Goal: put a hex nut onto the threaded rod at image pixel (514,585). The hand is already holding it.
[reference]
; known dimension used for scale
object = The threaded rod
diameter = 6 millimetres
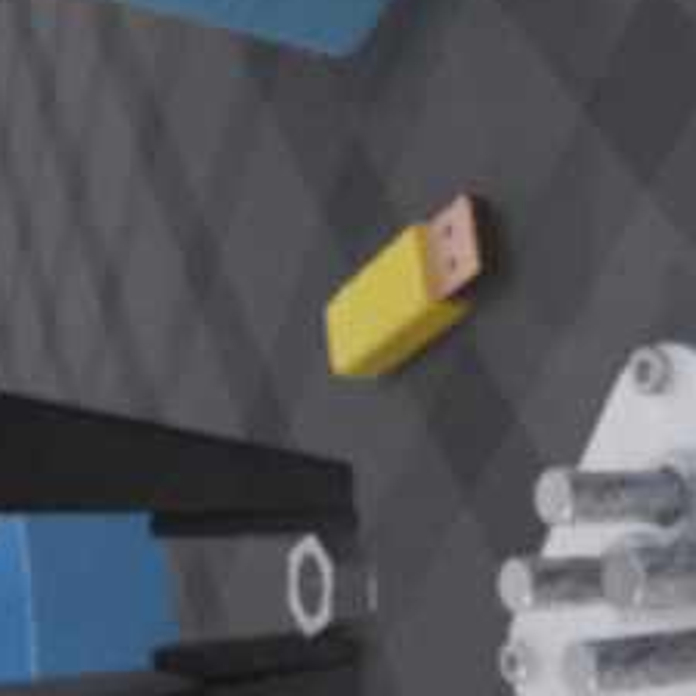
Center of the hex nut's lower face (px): (354,582)
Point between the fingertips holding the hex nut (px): (334,583)
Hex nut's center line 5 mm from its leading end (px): (310,585)
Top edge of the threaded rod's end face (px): (512,558)
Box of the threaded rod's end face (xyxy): [498, 558, 529, 612]
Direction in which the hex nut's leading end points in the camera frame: [0.81, -0.02, 0.59]
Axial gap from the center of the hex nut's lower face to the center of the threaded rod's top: 14.8 mm
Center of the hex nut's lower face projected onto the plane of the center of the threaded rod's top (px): (471,575)
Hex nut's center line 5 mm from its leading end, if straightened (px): (310,585)
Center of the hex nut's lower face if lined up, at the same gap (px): (393,593)
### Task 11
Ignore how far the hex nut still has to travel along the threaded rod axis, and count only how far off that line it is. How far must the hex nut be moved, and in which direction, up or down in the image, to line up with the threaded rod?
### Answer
1.4 mm down
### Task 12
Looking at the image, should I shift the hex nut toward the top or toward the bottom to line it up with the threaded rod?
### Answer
Shift it toward the bottom of the image.
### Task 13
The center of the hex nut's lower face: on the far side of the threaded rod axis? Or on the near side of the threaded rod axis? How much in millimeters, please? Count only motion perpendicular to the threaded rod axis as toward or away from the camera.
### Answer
8.4 mm to the far side
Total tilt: 0°
